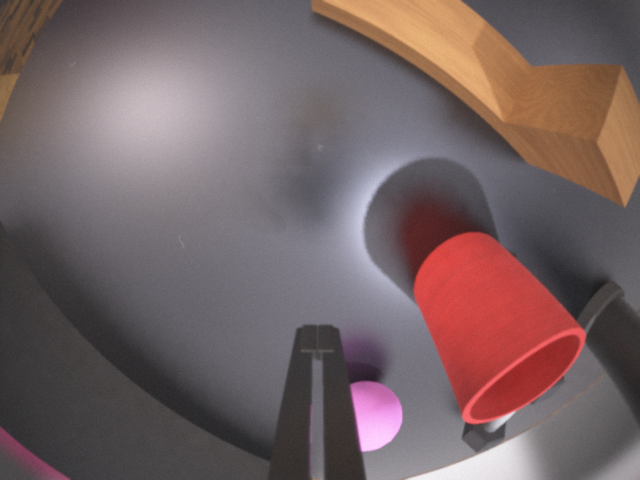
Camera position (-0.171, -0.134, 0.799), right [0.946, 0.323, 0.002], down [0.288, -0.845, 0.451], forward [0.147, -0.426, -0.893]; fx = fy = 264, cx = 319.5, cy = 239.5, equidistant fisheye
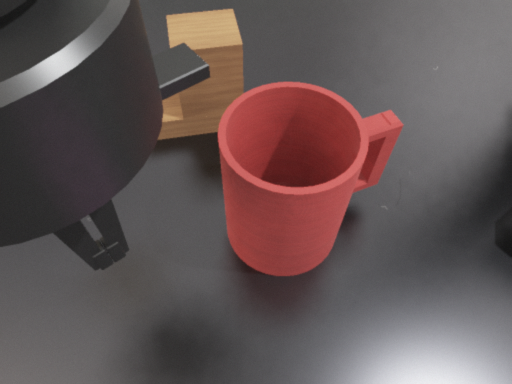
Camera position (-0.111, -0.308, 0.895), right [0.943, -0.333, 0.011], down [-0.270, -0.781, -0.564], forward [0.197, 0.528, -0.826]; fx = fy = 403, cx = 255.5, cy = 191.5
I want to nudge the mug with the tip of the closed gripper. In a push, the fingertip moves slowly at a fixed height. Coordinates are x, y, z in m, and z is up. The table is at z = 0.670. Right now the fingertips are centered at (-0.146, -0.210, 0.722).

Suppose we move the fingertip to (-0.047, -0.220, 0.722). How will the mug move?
It slides, and turns counterclockwise by about 35° (seen from above).

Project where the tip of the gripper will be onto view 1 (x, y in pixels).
(474, 366)

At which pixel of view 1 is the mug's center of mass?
(494, 317)

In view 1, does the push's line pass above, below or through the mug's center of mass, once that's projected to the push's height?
Below it

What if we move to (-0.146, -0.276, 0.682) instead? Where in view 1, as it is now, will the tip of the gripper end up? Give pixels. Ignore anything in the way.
(287, 349)

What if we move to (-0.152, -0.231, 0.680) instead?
(296, 298)
